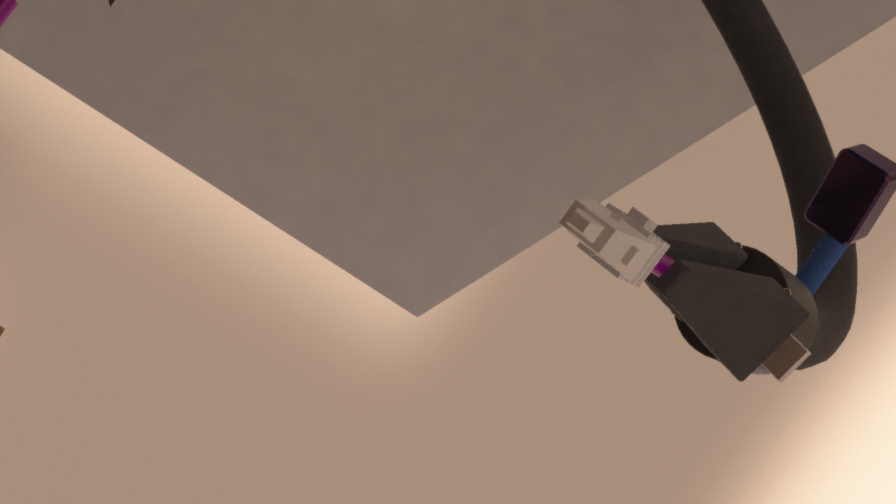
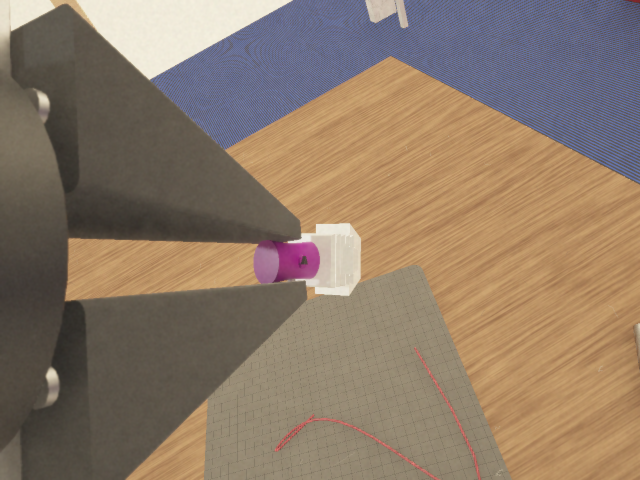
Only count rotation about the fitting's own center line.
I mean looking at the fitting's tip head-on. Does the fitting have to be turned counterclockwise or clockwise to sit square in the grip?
clockwise
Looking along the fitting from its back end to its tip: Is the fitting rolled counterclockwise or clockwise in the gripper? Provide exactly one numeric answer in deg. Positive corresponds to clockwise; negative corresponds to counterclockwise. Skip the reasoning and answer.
7.5
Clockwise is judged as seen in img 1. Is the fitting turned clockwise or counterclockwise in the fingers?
counterclockwise
